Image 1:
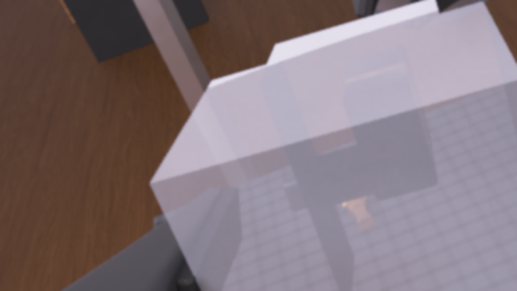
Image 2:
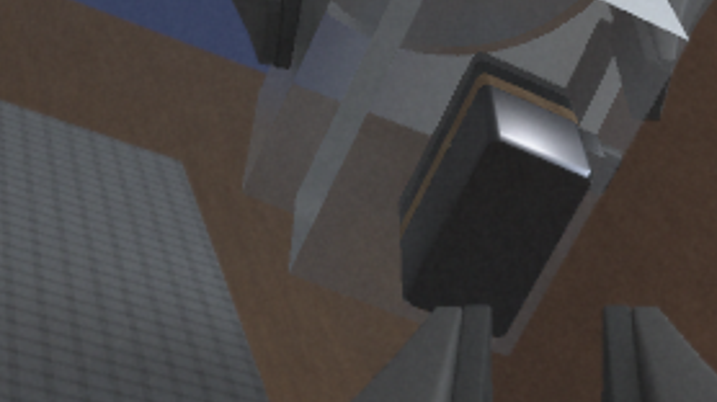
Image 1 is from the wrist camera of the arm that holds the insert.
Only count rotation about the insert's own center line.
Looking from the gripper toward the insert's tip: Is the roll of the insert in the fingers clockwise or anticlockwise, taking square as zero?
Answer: anticlockwise
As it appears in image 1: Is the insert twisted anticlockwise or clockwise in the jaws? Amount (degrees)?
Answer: anticlockwise, 16 degrees
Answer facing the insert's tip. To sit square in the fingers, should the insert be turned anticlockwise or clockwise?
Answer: anticlockwise
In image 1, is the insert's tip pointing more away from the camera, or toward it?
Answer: away
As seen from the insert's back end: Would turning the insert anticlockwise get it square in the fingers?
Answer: no
